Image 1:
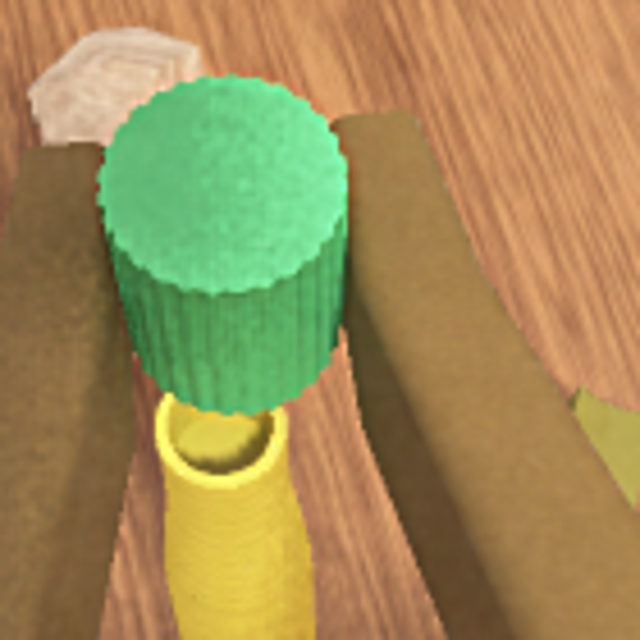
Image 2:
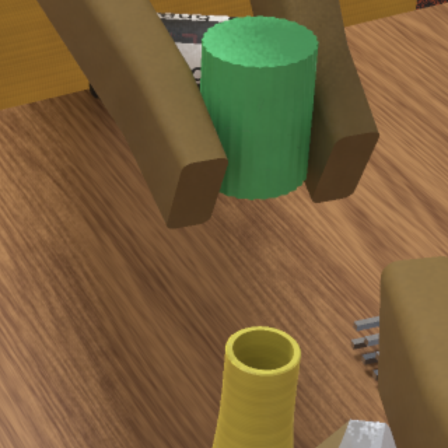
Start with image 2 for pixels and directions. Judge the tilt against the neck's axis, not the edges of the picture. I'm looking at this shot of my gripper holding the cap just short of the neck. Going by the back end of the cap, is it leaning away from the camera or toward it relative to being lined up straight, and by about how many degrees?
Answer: Away from the camera, 3°
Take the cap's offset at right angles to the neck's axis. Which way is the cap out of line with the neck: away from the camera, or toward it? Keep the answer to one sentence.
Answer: It is out of line away from the camera.
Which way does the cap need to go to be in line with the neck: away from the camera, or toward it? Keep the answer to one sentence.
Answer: It needs to go toward the camera.
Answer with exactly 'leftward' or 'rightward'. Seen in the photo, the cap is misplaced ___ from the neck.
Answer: leftward
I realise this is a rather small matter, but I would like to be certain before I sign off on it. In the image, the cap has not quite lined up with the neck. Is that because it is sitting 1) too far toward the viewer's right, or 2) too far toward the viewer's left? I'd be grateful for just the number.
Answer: 2
